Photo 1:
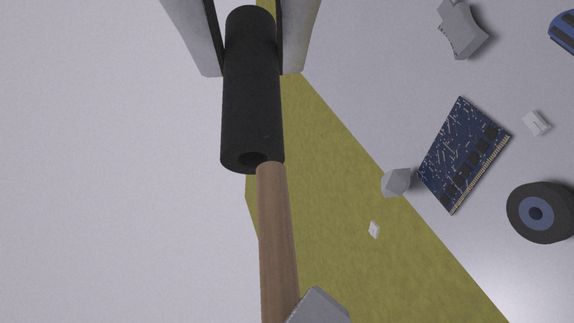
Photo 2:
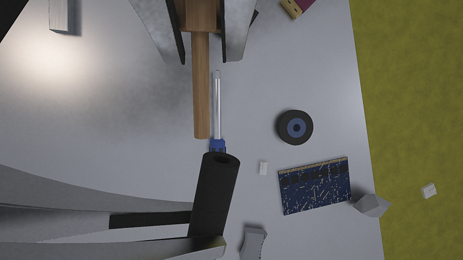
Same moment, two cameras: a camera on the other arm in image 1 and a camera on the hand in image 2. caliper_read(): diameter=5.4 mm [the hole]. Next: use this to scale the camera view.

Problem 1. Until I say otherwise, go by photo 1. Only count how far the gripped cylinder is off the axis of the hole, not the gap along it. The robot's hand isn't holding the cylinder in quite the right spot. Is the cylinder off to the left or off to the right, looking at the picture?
It's off to the right.
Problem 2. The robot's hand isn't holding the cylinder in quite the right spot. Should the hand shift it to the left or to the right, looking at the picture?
It should shift it to the left.
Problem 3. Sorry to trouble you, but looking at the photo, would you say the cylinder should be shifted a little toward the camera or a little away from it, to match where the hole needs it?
away
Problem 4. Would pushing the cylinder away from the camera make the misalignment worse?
No
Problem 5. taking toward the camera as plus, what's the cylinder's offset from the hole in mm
+6.4 mm
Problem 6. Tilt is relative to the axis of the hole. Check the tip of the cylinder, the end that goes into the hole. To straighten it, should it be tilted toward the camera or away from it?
Toward the camera
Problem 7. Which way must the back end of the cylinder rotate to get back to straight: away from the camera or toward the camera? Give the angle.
Away from the camera, 11°
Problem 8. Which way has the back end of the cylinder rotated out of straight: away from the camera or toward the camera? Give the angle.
Toward the camera, 11°
